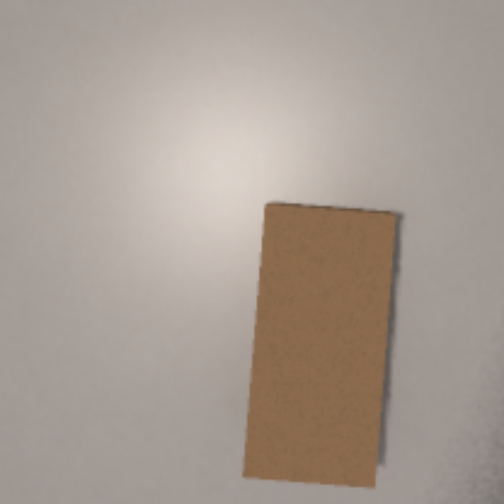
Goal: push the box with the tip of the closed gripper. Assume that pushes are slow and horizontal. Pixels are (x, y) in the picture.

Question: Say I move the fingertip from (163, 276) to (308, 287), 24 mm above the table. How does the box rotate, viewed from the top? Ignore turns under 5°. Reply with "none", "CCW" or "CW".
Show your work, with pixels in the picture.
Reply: In the picture, it goes mostly right.
The center of mass is at (320, 337). Projected to the push's height, it's at (319, 342).
The push's line passes above the center of mass.
Pushing right, above the center of mass, turns it clockwise.
Answer: CW
